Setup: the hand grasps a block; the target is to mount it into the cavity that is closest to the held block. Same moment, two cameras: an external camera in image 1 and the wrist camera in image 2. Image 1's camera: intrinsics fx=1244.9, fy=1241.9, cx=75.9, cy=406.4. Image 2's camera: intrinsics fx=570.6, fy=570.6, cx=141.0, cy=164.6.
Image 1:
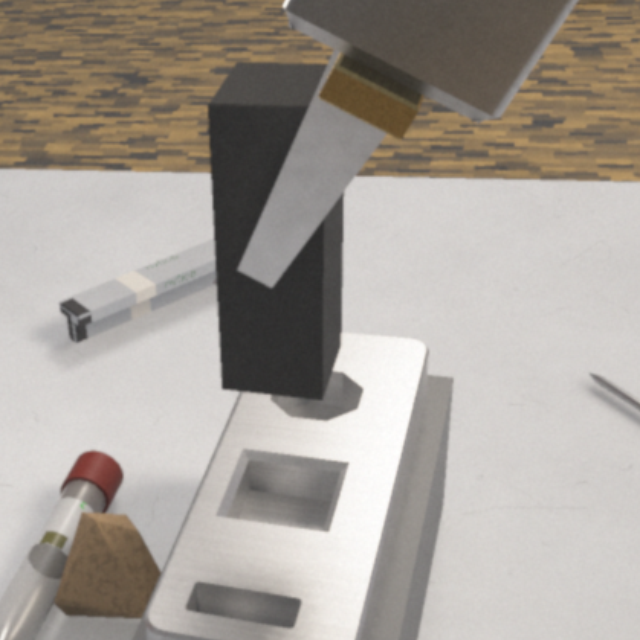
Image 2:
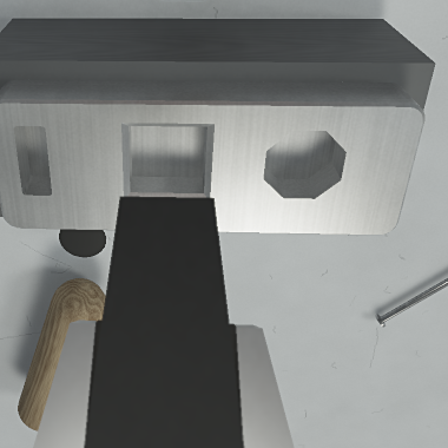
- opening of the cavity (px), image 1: (283, 488)
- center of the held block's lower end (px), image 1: (282, 368)
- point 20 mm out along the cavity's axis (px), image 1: (282, 424)
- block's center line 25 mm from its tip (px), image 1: (281, 274)
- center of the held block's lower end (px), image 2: (166, 234)
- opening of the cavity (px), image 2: (167, 163)
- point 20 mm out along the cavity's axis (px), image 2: (166, 199)
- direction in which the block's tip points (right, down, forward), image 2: [0.05, -0.49, 0.87]
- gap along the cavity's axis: 36 mm
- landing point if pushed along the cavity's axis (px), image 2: (167, 164)
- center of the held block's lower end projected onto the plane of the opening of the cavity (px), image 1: (284, 488)
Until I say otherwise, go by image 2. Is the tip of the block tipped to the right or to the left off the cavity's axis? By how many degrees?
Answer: 0.1° left
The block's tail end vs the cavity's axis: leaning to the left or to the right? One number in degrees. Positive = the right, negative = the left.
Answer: 0.1
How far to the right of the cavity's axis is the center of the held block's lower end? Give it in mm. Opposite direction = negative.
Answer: 0
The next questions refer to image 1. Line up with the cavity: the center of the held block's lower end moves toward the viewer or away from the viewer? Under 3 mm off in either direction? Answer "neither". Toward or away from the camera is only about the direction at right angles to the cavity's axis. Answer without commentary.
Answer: neither
